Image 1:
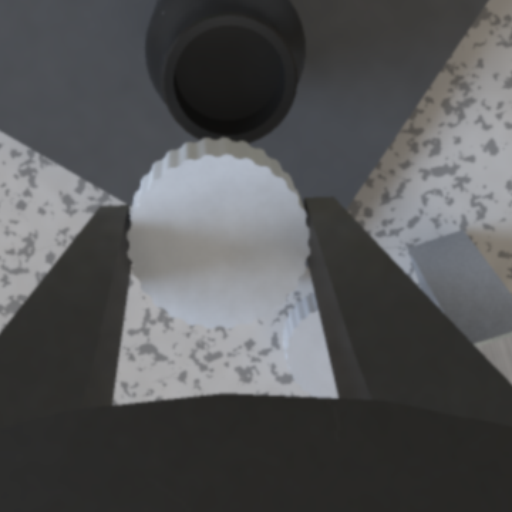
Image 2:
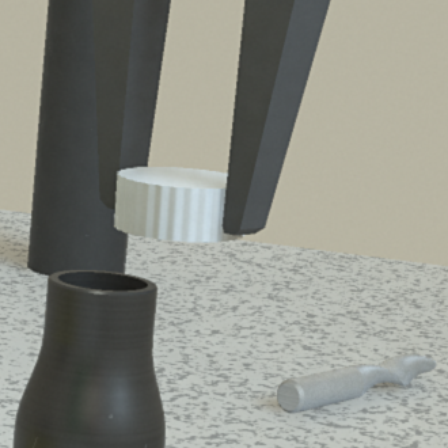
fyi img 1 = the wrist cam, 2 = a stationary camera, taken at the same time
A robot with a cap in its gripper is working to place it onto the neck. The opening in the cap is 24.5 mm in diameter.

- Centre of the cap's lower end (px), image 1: [216, 221]
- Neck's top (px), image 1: [229, 81]
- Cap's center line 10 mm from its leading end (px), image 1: [218, 239]
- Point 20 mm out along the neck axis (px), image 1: [232, 105]
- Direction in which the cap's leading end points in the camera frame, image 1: [0.02, -0.23, 0.97]
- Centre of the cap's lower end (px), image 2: [179, 229]
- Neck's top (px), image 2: [103, 281]
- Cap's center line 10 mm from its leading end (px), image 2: [182, 185]
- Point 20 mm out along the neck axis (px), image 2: [110, 190]
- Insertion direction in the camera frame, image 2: [-0.11, 0.97, 0.22]
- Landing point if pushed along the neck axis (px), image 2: [175, 273]
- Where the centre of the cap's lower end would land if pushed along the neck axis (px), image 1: [215, 203]

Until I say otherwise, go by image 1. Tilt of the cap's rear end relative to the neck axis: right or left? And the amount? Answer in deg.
Right, 1°

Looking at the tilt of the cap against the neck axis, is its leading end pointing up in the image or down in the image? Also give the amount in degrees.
Down, 1°

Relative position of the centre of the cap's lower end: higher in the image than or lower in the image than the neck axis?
Lower

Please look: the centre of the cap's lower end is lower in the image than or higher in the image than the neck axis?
Lower
